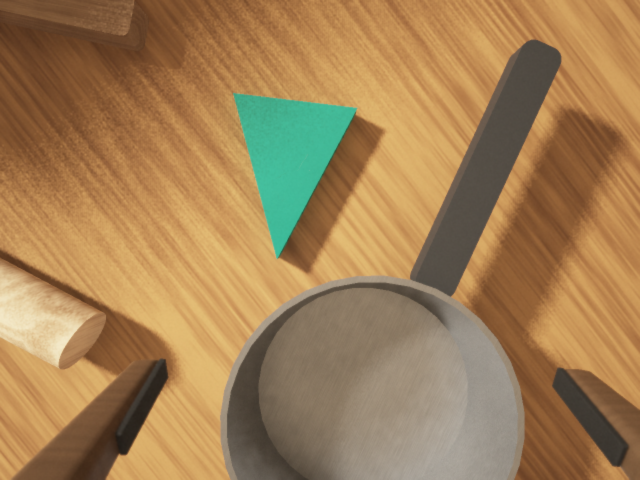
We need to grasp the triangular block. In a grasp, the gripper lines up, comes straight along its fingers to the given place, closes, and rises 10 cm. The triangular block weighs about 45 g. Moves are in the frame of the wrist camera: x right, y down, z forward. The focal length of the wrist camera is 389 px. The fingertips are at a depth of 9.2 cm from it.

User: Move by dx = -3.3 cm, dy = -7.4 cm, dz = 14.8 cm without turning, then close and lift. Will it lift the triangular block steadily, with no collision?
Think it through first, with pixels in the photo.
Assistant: Open fingertips: (208, 169) and (356, 172)
Their height above the table: 0.7 cm
Way in: clear.
The fingers overlap it by 0.8 cm from their tips.
Width at the pads: 4.3 cm
Once gripped, the pads press on it about 20° from head-on.
Weight: about 45 g
Center of mass: (289, 156)
The pads can hold that.
Answer: Yes

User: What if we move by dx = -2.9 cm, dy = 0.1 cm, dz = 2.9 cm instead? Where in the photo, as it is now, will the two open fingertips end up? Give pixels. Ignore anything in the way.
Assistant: (109, 341) and (402, 348)
